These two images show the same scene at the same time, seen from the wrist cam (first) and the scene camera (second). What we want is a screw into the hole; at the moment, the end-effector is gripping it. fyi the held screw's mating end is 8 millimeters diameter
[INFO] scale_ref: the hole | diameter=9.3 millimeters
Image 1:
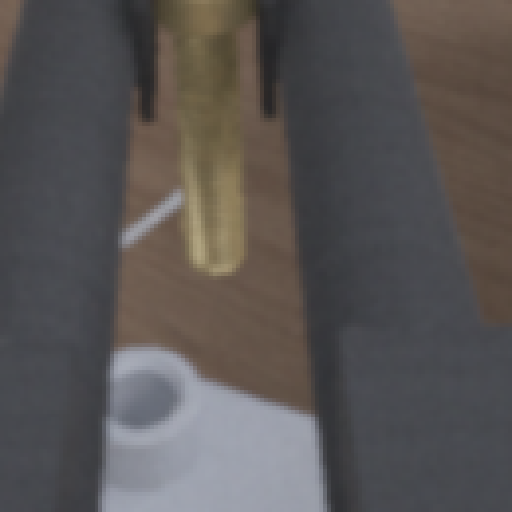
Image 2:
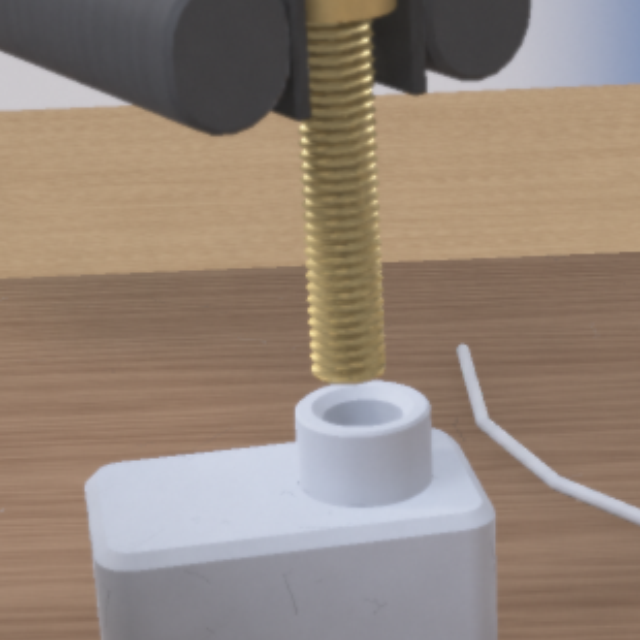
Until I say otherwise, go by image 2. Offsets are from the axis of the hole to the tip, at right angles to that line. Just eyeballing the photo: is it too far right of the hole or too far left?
It's too far left.
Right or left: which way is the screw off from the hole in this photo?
It's off to the left.
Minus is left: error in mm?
-1.3 mm
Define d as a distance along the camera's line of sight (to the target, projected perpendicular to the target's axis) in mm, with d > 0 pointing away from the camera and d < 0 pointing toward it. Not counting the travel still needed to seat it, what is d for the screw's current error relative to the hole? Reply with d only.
-16.2
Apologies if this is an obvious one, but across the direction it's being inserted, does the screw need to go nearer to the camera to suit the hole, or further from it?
further
